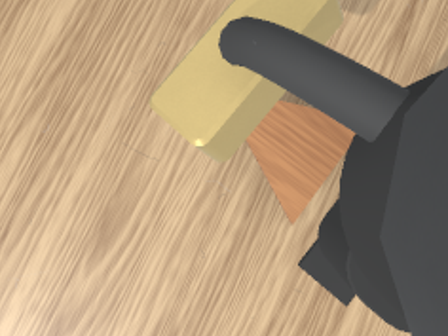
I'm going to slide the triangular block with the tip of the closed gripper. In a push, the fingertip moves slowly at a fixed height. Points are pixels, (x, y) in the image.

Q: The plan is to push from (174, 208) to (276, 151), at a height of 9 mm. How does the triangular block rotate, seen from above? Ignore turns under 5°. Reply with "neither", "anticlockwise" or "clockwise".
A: neither
